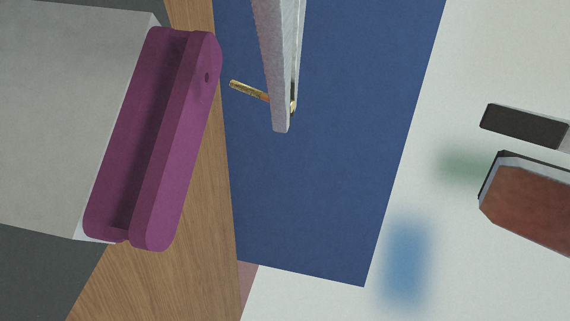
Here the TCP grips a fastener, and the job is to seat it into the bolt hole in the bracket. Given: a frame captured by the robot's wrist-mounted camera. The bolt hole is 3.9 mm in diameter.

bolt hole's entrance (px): (206, 77)
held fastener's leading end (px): (231, 83)
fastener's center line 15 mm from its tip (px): (264, 96)
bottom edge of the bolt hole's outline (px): (206, 82)
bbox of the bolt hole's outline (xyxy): [204, 72, 208, 82]
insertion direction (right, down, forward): [-0.97, -0.16, 0.16]
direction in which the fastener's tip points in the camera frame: [-0.86, -0.40, 0.32]
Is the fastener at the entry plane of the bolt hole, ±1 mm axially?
no
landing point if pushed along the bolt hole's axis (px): (207, 79)
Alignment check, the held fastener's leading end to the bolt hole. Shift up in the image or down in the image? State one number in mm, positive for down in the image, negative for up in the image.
-0.9
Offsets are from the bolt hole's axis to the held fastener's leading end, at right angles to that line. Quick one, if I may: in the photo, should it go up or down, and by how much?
Up, 0.9 mm
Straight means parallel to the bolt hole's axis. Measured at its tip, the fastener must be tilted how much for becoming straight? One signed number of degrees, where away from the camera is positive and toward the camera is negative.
-12°
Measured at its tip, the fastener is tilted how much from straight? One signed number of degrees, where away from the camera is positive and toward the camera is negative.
+12°
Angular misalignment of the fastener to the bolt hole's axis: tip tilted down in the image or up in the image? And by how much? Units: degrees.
13° up
